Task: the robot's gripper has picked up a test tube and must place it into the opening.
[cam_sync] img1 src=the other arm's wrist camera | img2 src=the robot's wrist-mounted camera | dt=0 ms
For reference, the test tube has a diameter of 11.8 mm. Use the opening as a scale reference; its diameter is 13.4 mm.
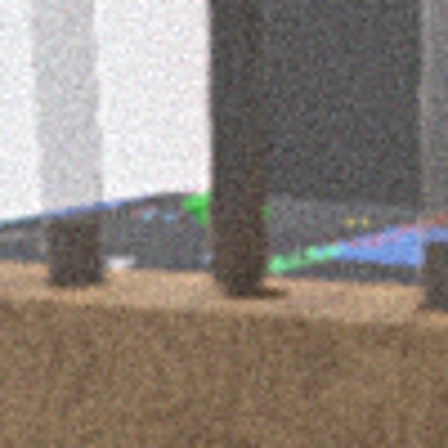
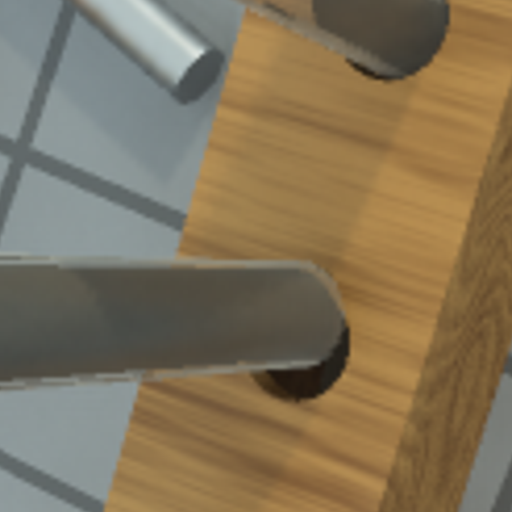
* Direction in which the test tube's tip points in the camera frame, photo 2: [0.54, -0.06, 0.84]
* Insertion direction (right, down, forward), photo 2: [0.34, -0.04, 0.94]
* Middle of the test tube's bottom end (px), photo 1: (239, 283)
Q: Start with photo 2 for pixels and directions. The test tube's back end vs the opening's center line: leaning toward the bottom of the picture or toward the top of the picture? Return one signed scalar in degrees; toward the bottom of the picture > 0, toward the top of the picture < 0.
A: 2
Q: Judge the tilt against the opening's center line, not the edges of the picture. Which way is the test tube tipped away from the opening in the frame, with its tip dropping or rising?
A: rising
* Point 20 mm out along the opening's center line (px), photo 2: (219, 344)
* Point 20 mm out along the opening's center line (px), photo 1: (254, 184)
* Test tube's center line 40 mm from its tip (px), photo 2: (49, 321)
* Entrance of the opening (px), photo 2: (295, 342)
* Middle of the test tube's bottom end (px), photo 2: (305, 314)
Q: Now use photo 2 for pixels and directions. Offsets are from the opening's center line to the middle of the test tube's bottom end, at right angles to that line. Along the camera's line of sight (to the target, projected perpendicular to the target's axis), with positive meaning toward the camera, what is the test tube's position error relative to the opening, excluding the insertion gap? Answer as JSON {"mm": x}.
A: {"mm": 1.9}
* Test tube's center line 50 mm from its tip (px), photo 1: (236, 10)
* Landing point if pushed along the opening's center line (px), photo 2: (310, 314)
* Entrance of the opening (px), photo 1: (256, 293)
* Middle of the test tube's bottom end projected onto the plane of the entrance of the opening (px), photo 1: (239, 291)
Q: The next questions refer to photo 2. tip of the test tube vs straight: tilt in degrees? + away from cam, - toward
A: -13°
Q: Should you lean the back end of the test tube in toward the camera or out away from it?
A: toward
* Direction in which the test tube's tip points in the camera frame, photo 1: [-0.03, 0.87, 0.50]
